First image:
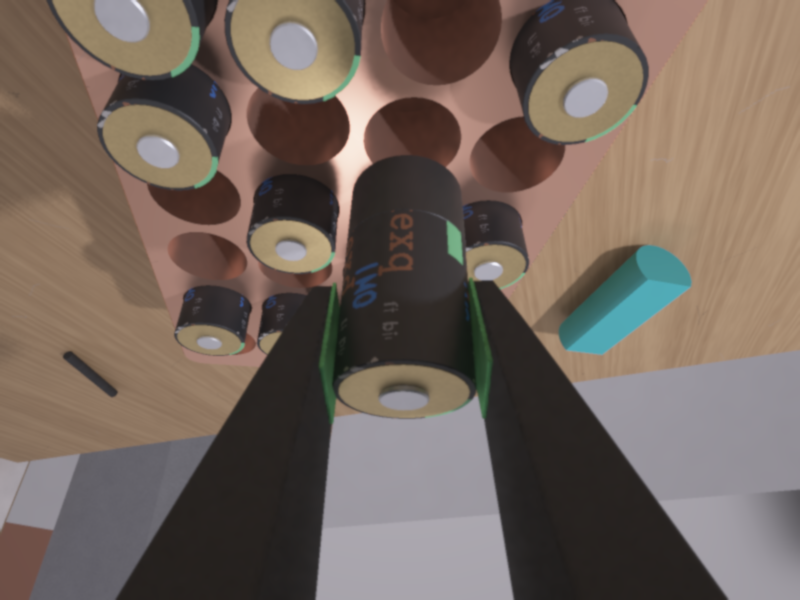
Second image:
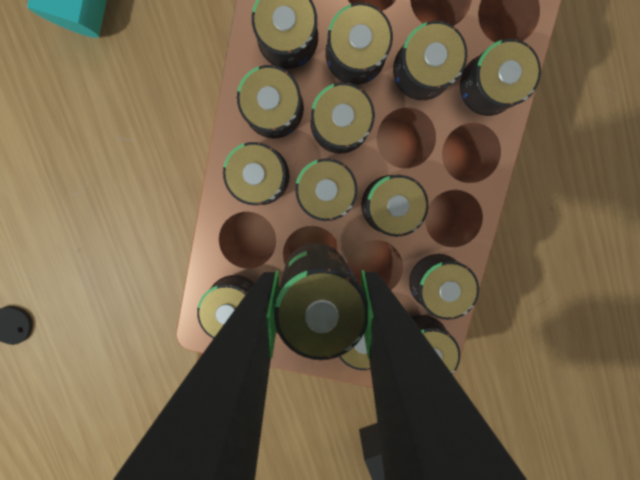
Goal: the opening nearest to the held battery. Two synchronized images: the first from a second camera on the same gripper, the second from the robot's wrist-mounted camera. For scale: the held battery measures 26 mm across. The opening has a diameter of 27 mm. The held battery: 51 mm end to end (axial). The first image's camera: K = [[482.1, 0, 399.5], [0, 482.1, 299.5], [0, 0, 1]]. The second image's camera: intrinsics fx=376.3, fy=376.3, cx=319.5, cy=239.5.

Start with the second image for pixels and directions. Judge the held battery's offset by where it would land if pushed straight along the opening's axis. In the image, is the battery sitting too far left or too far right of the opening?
Right
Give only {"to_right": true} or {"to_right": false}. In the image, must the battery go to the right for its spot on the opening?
{"to_right": false}
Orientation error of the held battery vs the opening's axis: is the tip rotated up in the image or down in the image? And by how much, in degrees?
0°
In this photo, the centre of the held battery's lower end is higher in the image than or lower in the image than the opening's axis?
Lower
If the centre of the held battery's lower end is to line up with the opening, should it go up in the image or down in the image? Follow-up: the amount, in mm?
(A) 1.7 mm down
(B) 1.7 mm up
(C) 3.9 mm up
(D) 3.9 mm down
C
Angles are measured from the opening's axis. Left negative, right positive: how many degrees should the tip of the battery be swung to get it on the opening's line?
2°
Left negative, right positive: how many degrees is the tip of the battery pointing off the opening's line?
-2°
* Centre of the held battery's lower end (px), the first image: (406, 198)
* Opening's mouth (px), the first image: (412, 141)
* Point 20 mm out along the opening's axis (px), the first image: (415, 192)
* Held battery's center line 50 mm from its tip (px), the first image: (403, 394)
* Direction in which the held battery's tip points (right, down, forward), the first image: [0.02, -0.83, 0.56]
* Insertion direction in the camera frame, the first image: [-0.02, -0.83, 0.56]
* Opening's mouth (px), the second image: (311, 254)
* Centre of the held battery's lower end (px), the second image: (315, 274)
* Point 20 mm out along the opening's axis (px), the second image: (310, 262)
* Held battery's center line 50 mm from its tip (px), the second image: (321, 315)
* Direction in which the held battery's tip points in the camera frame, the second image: [-0.04, -0.13, 0.99]
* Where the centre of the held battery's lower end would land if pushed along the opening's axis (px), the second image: (316, 262)
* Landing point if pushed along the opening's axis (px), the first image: (404, 129)
